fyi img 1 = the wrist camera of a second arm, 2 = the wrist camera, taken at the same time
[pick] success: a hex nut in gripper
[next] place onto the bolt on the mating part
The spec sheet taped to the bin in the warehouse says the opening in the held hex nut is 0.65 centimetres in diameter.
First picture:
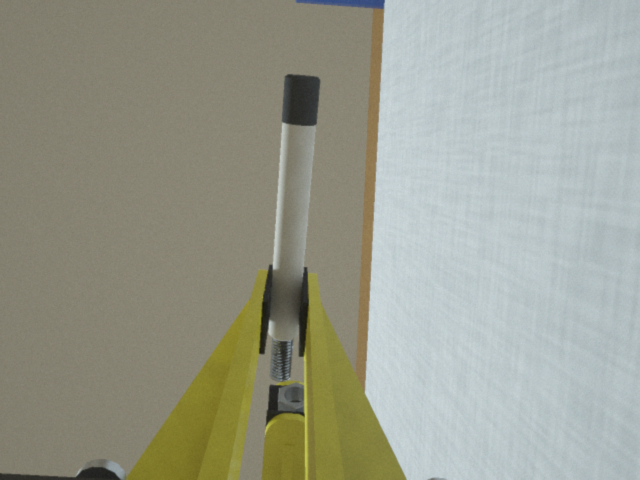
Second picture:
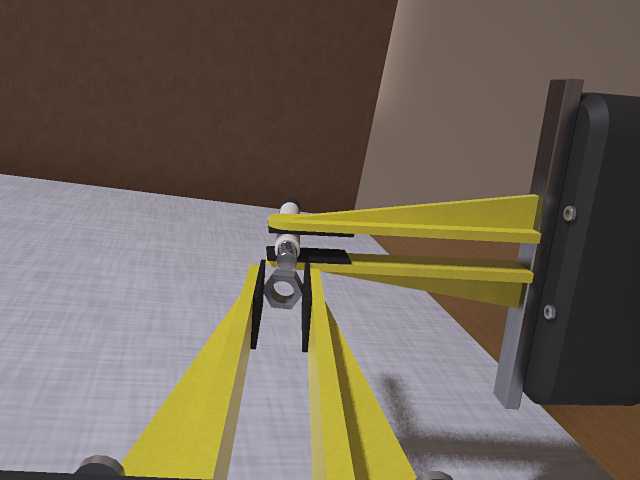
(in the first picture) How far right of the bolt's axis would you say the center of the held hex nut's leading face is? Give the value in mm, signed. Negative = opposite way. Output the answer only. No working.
+5
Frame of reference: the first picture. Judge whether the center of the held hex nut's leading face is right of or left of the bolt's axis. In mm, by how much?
5 mm right
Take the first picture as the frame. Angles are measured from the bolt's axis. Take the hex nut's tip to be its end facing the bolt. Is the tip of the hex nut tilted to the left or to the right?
The tip is tilted to the left.
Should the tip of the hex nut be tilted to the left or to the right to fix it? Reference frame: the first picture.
The tip should be tilted to the right.
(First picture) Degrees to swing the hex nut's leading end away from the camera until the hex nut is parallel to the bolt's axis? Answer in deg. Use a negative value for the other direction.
+7
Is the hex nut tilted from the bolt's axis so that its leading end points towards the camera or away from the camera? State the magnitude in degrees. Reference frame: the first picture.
7° towards
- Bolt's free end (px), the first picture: (280, 376)
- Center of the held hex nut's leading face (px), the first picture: (295, 394)
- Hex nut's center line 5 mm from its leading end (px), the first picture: (295, 408)
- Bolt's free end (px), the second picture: (286, 262)
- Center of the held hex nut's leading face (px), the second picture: (285, 285)
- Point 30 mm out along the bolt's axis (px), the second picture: (284, 301)
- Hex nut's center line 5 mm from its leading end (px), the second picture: (282, 292)
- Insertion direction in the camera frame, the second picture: [-0.03, -0.26, 0.97]
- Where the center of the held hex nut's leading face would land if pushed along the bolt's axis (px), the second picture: (285, 278)
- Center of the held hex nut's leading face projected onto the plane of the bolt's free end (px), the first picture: (297, 377)
